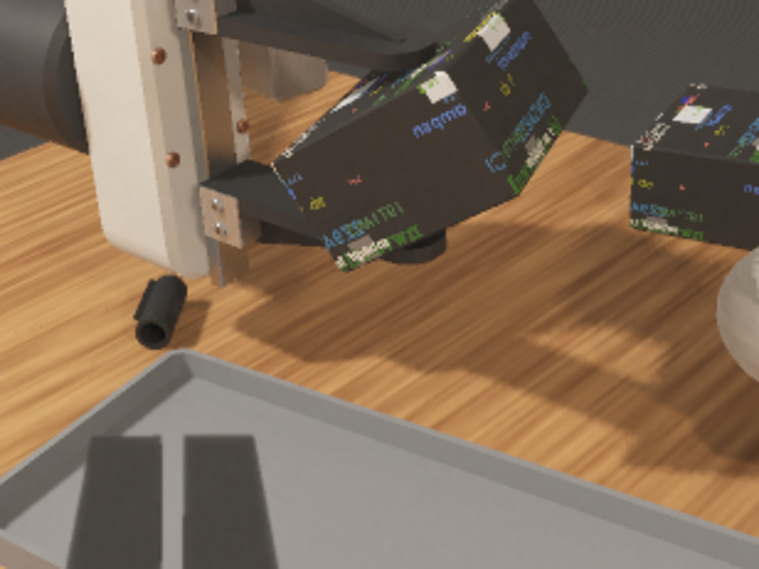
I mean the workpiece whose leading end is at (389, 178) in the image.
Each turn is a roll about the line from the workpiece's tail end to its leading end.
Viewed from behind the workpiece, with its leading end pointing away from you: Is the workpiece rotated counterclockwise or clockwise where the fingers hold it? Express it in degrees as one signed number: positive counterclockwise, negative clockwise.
-31

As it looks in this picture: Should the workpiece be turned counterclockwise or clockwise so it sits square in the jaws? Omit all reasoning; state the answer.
clockwise
